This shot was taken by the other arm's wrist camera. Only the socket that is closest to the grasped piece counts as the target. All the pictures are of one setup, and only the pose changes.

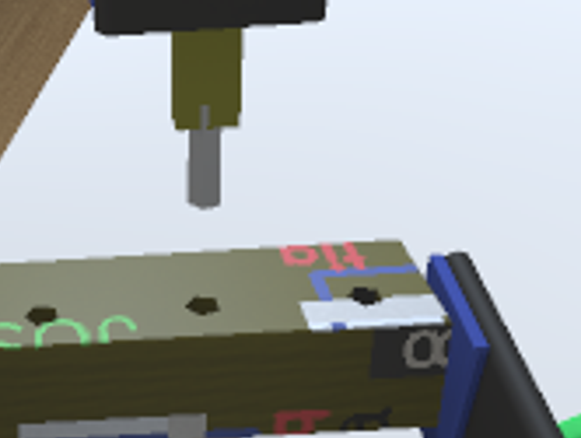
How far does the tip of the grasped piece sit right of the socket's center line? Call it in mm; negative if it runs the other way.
0.0

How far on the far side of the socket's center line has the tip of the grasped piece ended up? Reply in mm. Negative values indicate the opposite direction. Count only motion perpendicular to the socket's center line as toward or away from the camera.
0.0

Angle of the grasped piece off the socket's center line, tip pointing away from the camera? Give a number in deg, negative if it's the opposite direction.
0.0

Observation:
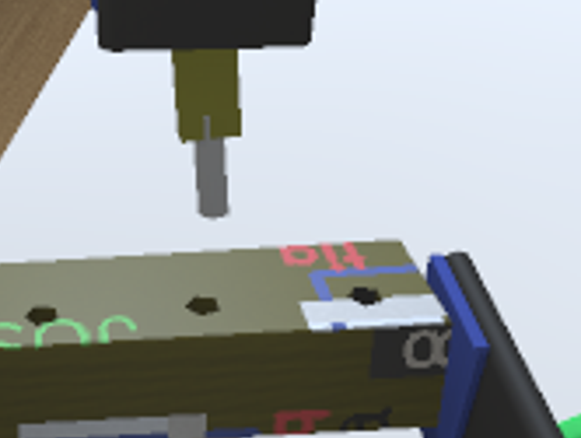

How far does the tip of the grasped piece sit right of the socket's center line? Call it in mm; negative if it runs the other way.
+1.2

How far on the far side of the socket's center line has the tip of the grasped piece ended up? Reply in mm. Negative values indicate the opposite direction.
+4.9

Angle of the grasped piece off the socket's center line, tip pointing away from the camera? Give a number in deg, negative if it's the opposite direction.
-5.0

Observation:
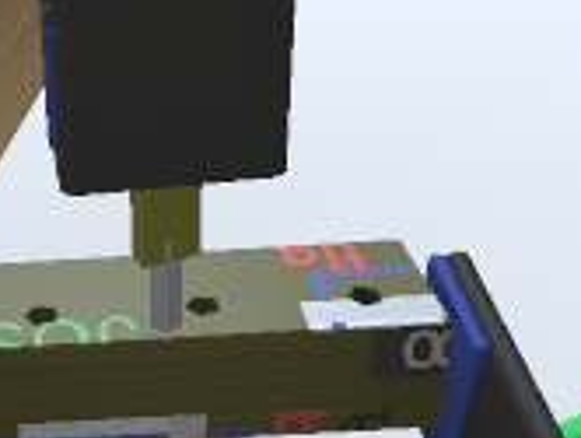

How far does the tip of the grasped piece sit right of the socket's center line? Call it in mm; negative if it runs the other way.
-4.6

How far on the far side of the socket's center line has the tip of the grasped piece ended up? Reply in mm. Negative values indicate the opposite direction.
-5.1

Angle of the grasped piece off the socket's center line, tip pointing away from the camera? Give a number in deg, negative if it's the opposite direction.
+3.5

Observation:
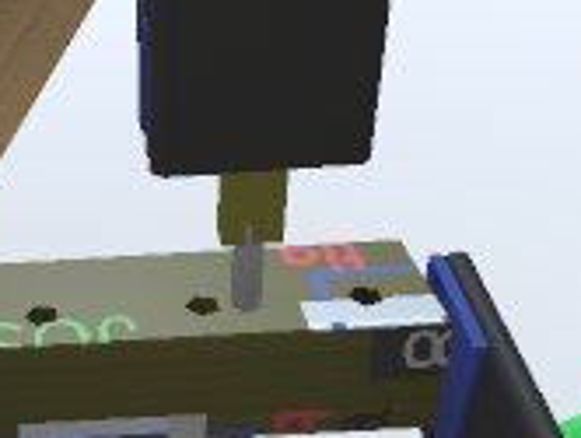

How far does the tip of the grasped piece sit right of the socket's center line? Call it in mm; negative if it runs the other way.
+5.3

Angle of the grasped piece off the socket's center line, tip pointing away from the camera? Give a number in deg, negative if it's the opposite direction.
+5.5

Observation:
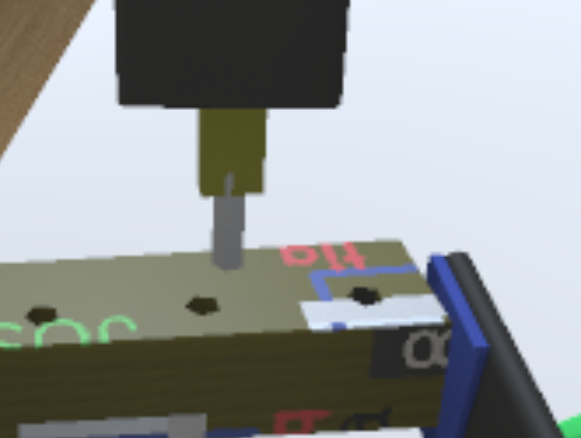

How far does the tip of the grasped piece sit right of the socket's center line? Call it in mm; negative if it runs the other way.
+3.0

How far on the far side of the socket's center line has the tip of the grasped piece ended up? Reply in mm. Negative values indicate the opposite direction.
+1.0

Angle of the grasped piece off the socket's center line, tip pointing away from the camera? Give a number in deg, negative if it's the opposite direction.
0.0

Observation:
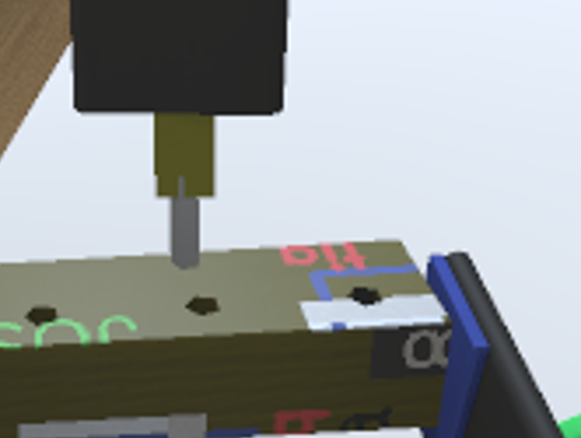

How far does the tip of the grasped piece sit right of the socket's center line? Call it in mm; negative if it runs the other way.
-2.2

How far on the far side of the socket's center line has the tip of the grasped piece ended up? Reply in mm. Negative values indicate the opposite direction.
+6.3

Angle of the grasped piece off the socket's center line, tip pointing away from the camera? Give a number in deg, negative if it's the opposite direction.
-0.3
